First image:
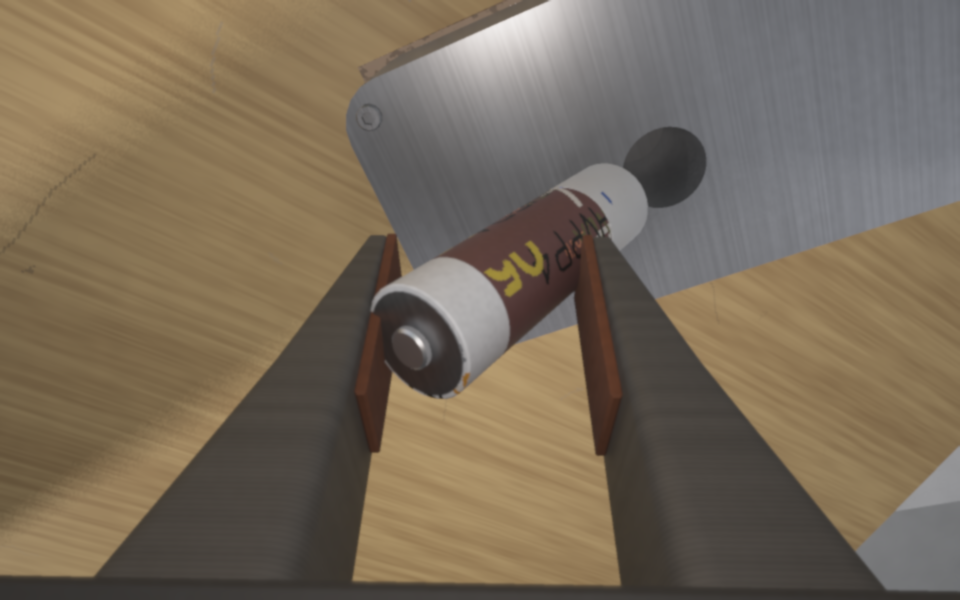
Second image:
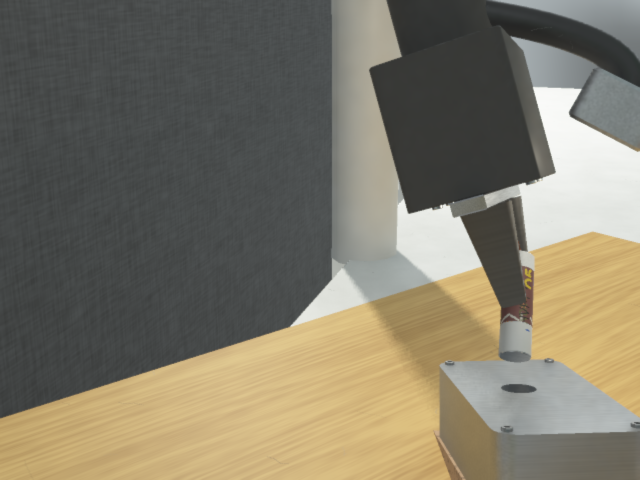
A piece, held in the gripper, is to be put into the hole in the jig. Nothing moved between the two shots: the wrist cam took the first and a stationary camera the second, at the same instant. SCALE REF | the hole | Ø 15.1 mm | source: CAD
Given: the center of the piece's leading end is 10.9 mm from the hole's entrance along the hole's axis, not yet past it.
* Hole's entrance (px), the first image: (664, 168)
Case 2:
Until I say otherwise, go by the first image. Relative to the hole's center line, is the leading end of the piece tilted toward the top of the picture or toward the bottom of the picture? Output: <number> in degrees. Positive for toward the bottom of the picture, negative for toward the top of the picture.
-2
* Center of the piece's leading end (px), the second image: (514, 357)
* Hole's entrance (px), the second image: (518, 388)
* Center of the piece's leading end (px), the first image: (607, 204)
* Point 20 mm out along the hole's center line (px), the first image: (697, 206)
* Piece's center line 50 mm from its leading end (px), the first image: (415, 345)
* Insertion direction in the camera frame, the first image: [0.02, -0.48, 0.88]
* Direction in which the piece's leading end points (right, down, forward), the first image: [0.57, -0.42, 0.70]
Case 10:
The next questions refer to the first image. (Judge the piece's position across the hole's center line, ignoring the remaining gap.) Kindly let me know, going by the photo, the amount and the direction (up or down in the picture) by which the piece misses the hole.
Down, 3 mm
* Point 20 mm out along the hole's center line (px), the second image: (519, 342)
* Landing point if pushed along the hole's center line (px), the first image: (597, 184)
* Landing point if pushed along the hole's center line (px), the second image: (514, 381)
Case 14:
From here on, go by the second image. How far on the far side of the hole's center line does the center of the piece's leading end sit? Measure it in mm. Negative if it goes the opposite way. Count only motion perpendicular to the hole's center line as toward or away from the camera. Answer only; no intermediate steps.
12
